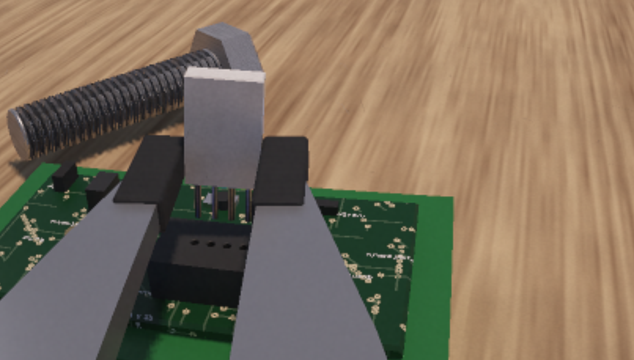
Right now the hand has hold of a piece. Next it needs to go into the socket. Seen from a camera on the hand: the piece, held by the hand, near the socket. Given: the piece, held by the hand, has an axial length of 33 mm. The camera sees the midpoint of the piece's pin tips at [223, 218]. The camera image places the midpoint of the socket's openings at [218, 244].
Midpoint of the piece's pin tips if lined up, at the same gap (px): [217, 229]
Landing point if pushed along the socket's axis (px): [224, 233]
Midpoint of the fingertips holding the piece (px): [225, 151]
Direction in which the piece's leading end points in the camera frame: [-0.09, 0.91, 0.40]
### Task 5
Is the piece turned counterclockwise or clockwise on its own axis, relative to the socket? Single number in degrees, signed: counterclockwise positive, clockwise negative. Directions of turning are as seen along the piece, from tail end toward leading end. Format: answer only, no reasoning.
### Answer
9
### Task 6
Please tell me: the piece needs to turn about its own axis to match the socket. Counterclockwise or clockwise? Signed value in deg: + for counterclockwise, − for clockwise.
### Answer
-9
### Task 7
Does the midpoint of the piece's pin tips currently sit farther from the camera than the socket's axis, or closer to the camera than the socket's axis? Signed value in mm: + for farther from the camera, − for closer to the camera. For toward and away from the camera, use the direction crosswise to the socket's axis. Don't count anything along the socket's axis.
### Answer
4.0
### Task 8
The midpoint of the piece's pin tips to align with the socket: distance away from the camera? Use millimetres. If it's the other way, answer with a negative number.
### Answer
-4.0
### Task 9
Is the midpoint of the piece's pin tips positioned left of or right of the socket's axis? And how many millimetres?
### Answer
1.4 mm right
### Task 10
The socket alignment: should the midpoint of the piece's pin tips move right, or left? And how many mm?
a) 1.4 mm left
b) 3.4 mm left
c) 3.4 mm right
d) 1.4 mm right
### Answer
a
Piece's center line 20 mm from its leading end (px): [223, 133]
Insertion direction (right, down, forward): [0.00, 0.92, 0.40]
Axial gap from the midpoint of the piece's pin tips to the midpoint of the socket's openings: 3.7 mm
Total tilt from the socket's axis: 5 deg
